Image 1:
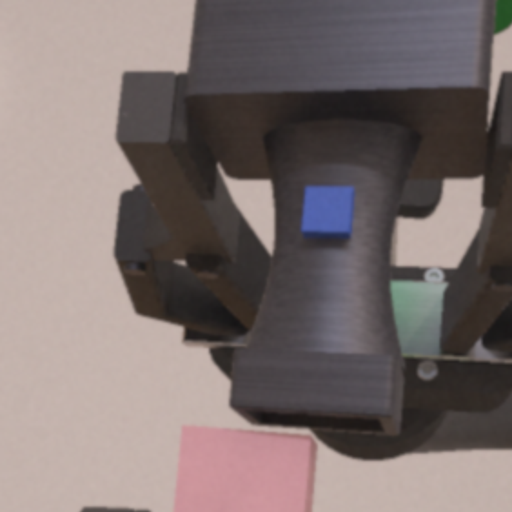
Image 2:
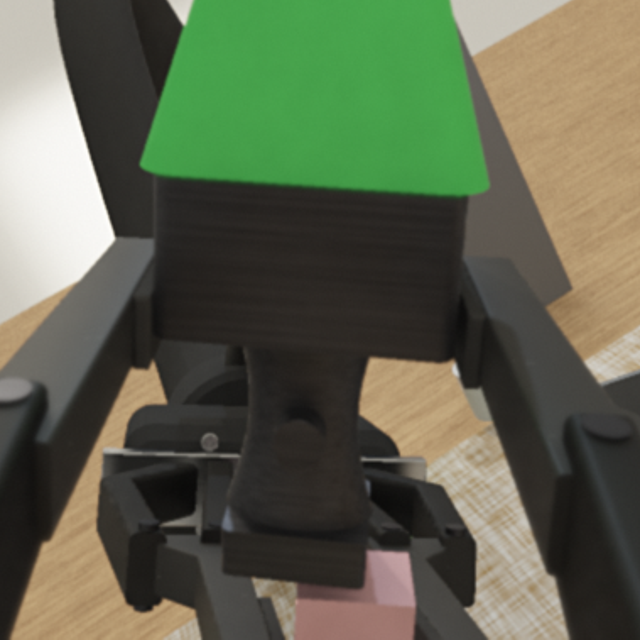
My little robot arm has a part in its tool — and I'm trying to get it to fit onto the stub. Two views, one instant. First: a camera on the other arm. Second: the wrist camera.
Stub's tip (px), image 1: [251, 434]
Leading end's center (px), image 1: [316, 421]
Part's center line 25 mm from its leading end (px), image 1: [331, 249]
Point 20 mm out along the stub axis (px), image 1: [264, 299]
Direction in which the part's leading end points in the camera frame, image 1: [-0.11, 0.98, -0.15]
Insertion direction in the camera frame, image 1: [-0.10, 0.99, -0.12]
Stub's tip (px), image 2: [354, 575]
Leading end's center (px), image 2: [296, 547]
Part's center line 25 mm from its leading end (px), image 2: [303, 407]
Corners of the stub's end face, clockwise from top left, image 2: [298, 546], [408, 553], [415, 606], [296, 598]
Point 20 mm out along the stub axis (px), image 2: [362, 460]
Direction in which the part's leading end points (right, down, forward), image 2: [-0.04, 0.97, 0.25]
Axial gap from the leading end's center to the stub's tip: 2 mm
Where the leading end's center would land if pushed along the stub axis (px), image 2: [296, 560]
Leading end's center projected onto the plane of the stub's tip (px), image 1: [315, 438]

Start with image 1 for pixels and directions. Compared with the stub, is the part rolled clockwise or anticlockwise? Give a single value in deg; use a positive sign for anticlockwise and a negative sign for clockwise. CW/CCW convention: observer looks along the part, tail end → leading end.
-4

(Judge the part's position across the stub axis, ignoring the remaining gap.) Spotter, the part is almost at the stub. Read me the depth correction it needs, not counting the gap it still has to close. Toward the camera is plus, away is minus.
-4 mm

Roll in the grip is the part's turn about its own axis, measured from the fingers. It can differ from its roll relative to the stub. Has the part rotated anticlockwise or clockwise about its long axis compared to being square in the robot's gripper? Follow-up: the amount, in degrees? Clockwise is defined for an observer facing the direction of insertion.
4° clockwise

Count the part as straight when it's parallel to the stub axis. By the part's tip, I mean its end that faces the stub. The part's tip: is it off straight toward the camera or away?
Toward, by 2°.

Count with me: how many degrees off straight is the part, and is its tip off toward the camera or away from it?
2 degrees, toward the camera.

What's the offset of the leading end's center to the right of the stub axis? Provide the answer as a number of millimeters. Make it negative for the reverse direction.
9

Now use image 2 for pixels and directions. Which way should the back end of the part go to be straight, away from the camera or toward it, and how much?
Away from the camera, 2 degrees.

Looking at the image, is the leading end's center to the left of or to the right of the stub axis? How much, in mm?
9 mm left

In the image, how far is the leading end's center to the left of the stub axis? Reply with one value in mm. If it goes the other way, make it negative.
9
